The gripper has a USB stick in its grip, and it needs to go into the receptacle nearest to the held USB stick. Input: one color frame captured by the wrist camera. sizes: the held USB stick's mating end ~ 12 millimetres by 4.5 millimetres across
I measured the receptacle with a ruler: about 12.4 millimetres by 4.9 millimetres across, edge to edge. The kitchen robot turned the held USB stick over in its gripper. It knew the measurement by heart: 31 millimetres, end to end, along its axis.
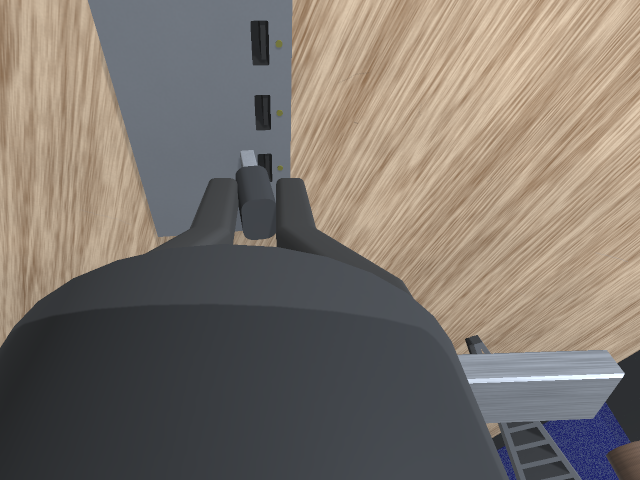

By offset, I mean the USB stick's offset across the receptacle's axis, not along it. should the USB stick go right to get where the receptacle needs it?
yes
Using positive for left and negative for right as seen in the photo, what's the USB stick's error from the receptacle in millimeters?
+6 mm
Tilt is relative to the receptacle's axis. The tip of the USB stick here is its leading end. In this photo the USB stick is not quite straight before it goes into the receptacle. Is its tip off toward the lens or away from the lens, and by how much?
Away from the lens, 6°
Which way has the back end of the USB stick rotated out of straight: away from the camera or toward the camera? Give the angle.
Toward the camera, 6°
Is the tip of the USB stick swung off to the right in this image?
No.
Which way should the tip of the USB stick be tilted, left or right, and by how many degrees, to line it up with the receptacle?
Right, 4 degrees
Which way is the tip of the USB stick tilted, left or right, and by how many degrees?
Left, 4 degrees
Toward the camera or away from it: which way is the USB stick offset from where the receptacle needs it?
Toward
